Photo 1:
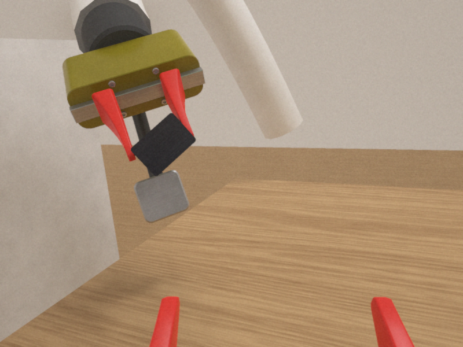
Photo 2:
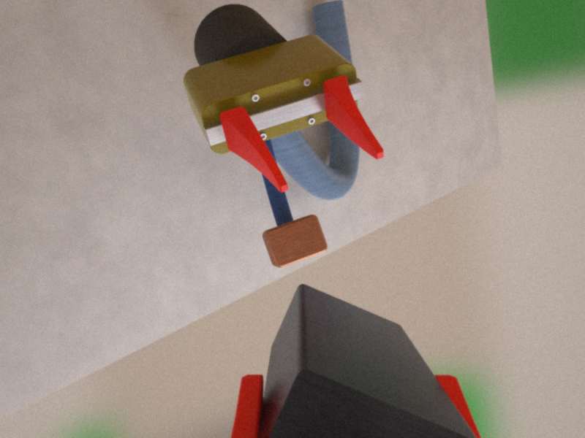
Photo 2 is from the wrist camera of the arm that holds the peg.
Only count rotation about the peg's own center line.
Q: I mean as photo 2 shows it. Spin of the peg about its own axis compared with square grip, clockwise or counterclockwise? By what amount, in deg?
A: 23° clockwise

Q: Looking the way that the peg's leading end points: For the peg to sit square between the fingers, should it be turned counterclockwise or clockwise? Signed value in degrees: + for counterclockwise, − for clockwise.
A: 23

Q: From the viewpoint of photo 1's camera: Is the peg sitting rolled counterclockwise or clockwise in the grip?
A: counterclockwise

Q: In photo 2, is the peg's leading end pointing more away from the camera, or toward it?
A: away

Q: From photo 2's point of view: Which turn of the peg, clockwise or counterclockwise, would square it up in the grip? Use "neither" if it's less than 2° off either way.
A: counterclockwise
